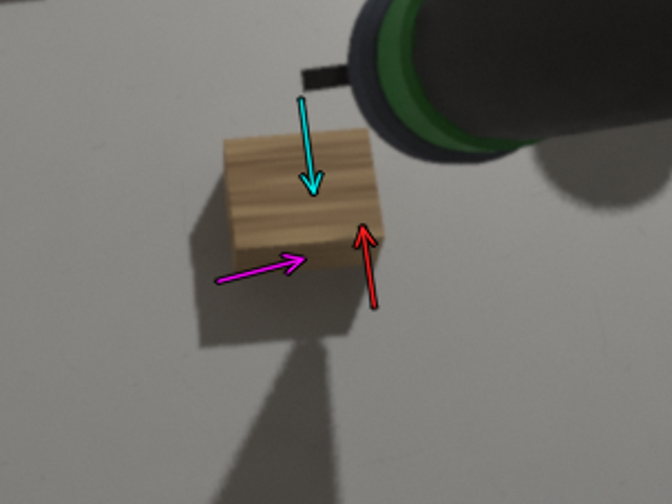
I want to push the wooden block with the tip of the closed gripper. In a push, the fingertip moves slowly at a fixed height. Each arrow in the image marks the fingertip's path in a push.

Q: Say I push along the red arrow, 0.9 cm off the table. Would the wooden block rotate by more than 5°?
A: Yes.
